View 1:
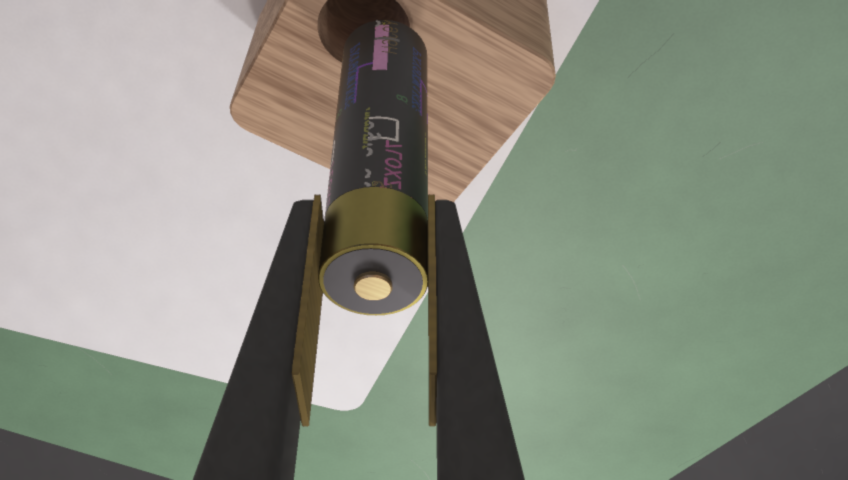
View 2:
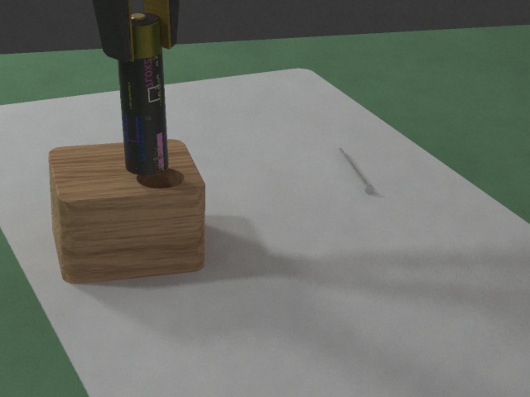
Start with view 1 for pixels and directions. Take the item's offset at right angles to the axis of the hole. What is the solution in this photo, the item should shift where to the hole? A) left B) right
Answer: A
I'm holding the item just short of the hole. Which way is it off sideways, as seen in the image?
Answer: Right.
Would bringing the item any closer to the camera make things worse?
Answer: No
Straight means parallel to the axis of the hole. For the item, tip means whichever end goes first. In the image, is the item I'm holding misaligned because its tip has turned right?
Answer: No
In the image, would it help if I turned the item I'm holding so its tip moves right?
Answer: Yes
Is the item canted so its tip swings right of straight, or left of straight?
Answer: Left
